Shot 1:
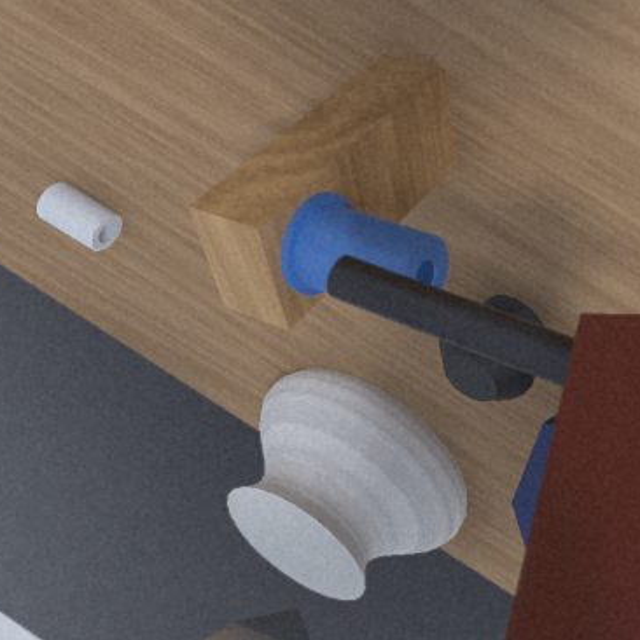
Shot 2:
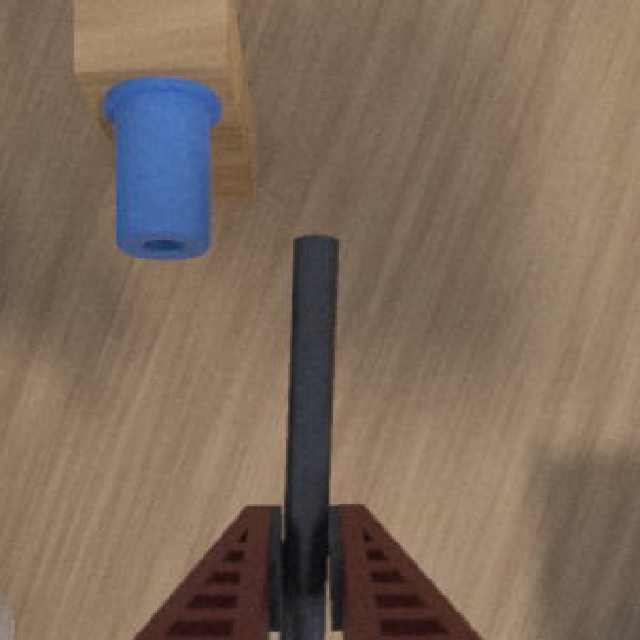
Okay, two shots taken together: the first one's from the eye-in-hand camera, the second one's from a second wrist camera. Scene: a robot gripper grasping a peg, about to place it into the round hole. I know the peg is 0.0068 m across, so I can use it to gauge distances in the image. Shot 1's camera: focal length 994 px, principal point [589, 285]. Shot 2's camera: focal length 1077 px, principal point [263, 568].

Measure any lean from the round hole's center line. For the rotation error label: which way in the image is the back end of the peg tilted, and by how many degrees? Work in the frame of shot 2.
Left, 3°
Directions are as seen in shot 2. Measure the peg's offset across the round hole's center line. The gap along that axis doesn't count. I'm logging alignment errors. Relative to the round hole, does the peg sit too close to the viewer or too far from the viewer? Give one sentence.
It sits too close to the viewer.
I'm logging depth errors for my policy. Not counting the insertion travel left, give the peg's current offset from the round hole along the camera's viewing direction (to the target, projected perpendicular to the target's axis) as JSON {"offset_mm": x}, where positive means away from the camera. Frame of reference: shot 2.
{"offset_mm": -32.2}
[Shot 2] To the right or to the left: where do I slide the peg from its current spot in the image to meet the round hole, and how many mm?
To the left, 24.8 mm
